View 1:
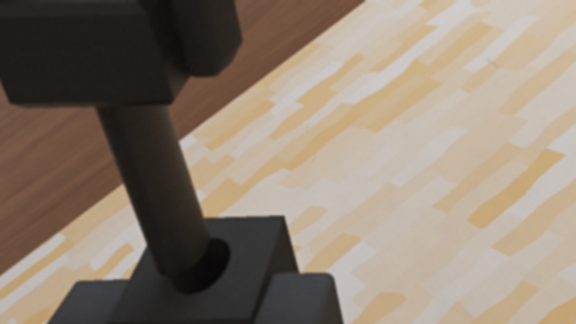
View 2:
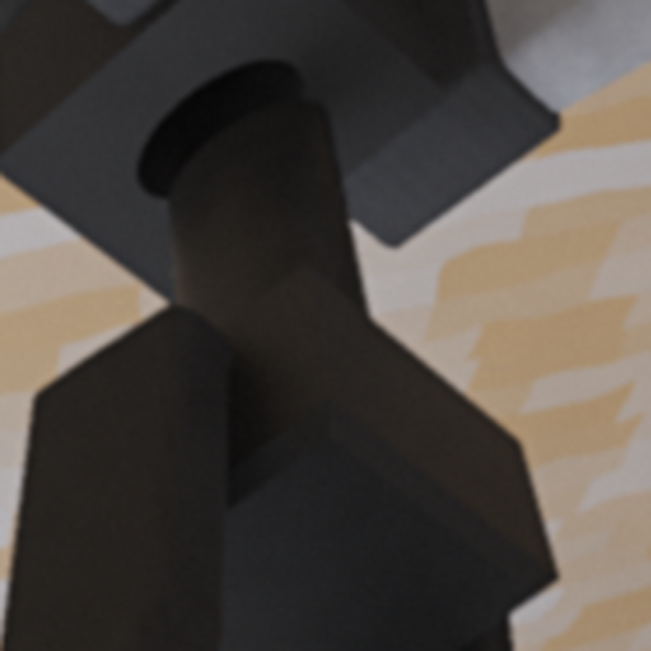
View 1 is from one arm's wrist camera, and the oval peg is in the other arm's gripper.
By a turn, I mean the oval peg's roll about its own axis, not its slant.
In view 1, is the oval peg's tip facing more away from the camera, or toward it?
Away

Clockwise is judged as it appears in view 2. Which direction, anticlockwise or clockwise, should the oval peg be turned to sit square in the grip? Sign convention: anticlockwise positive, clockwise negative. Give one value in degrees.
0
